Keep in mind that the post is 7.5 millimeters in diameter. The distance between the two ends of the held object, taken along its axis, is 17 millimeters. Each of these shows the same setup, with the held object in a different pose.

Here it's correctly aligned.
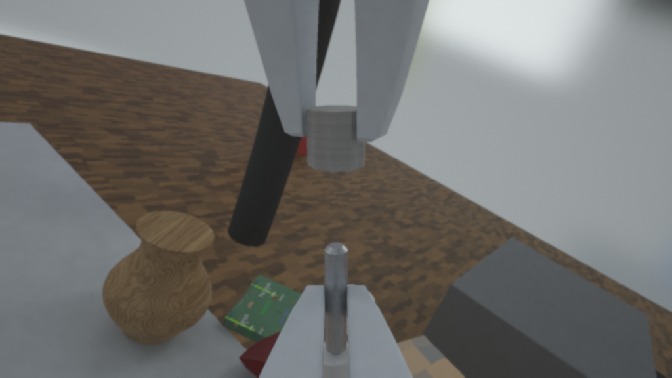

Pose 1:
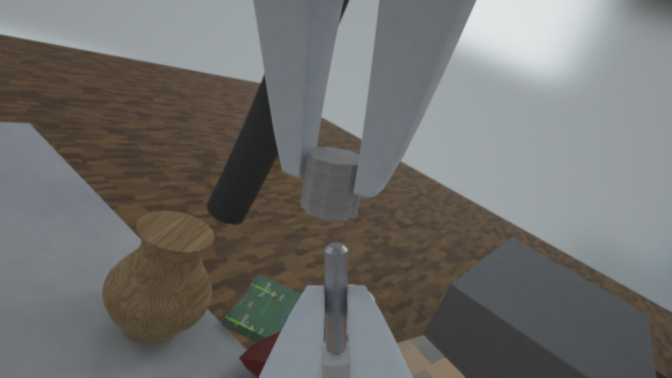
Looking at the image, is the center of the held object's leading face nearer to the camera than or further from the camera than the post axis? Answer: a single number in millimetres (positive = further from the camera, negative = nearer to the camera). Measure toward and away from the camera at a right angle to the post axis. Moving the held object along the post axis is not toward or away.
-4

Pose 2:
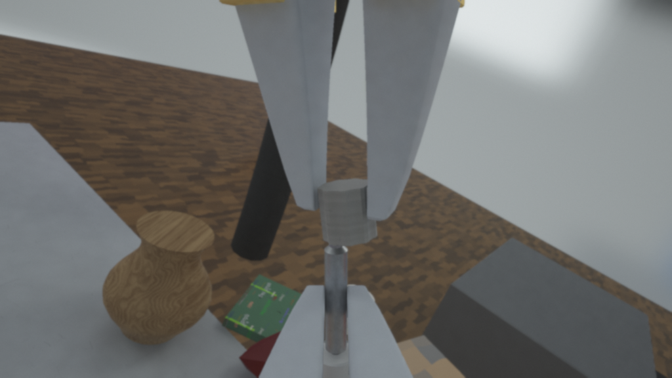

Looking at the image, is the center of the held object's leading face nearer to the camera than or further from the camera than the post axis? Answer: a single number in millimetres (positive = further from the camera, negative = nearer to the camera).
-1

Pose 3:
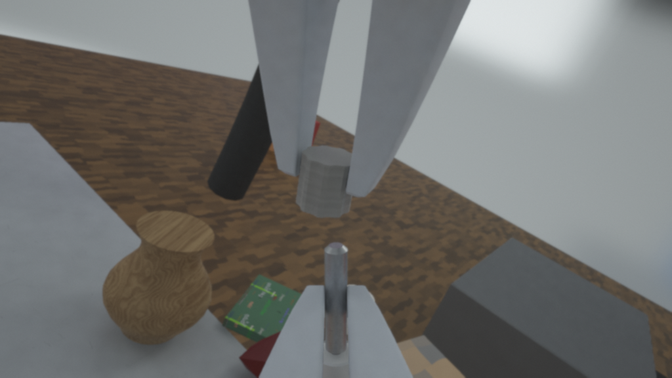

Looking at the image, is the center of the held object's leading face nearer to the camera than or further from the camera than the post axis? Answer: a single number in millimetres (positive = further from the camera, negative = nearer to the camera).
2
